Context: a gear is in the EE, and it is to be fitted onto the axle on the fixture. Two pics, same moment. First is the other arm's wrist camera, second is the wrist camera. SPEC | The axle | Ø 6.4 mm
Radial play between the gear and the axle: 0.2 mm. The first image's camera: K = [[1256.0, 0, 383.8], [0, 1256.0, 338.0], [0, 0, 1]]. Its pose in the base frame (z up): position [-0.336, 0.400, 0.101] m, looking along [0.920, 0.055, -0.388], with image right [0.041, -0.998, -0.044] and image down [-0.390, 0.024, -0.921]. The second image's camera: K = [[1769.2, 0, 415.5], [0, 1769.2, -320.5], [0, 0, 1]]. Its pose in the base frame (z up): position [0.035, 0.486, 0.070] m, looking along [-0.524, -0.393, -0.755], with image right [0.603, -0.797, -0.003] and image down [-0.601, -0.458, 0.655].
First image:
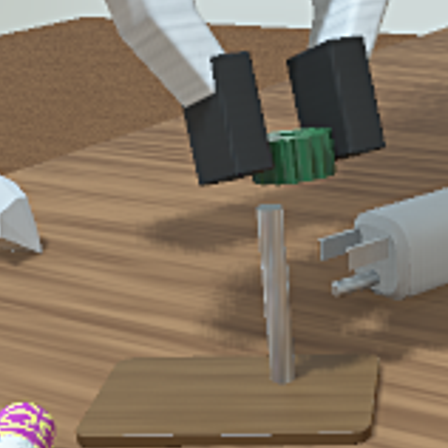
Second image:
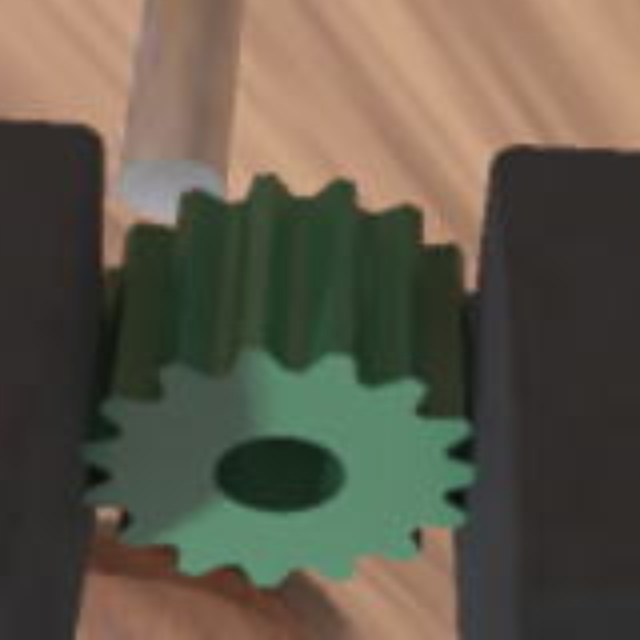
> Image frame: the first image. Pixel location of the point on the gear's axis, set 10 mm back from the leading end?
(289, 136)

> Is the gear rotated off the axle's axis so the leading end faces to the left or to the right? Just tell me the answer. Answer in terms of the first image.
Right

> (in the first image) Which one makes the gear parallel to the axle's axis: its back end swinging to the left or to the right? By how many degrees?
Right, 3 deg

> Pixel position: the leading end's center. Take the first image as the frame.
(294, 177)

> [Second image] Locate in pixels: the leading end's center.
(289, 297)

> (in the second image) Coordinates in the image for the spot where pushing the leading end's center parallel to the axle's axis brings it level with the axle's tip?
(295, 199)

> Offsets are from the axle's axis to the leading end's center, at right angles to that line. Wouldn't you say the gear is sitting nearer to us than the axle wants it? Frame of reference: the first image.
No

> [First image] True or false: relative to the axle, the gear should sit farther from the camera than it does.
False

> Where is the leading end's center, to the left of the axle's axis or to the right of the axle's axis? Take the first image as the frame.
Right

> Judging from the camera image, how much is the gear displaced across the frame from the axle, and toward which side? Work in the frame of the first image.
6.6 mm toward the right

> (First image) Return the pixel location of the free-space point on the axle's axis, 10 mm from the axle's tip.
(266, 167)

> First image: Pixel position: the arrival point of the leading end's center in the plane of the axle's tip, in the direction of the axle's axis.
(296, 202)

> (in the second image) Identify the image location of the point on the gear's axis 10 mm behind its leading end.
(280, 466)

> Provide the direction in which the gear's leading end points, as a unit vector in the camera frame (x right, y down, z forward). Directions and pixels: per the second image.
[-0.01, -0.56, 0.83]

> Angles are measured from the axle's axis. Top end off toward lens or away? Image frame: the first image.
away

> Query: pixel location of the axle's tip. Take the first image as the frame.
(269, 207)

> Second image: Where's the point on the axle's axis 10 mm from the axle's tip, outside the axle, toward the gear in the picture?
(151, 354)

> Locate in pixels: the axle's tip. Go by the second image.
(171, 189)

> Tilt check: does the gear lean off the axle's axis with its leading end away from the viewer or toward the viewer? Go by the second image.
Away

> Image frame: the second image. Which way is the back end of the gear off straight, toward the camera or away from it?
Toward the camera, by 7°.
